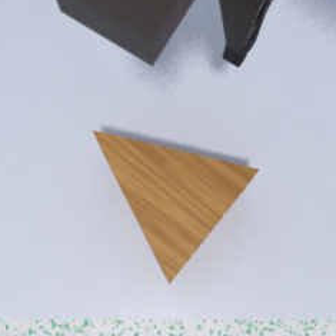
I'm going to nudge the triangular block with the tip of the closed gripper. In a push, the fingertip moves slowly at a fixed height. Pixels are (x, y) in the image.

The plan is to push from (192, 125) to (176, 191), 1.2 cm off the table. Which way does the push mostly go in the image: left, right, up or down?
down

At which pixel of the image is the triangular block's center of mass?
(173, 202)

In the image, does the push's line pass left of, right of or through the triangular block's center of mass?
Through it

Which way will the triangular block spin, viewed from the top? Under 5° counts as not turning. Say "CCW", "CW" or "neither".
neither
